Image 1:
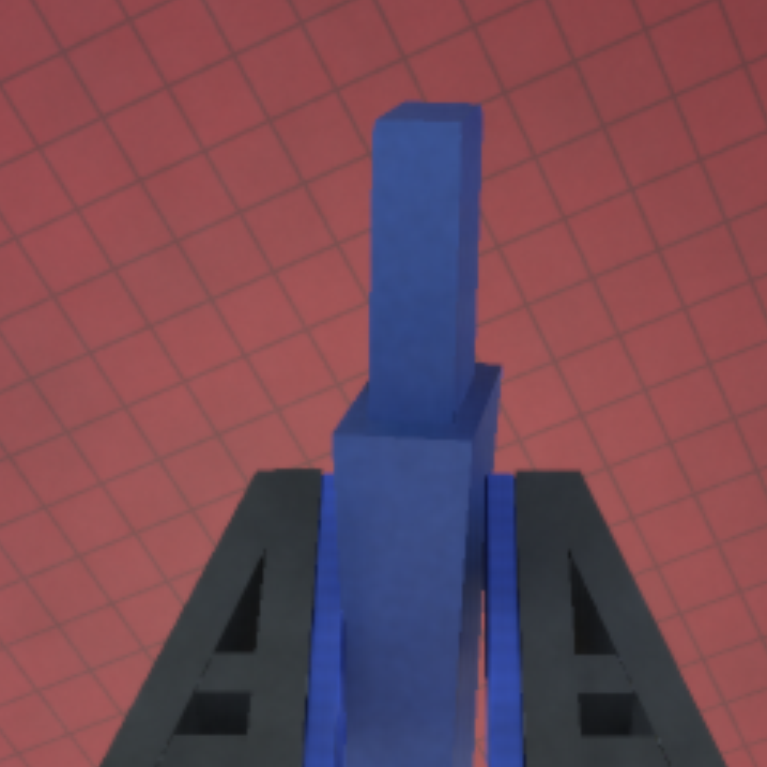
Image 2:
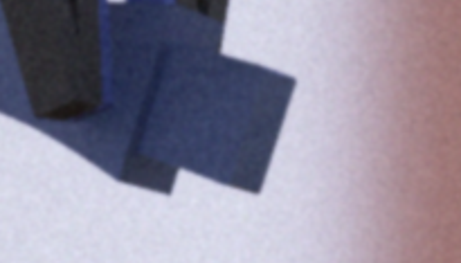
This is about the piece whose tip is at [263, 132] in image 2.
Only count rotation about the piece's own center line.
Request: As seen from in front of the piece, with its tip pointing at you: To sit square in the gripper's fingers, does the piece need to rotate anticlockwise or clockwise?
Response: anticlockwise

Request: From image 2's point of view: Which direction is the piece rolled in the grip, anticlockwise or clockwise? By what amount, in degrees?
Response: clockwise, 6 degrees

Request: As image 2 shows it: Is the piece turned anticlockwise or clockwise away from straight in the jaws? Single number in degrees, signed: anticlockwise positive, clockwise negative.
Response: -6

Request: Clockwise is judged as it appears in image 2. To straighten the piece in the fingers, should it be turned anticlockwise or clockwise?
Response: anticlockwise
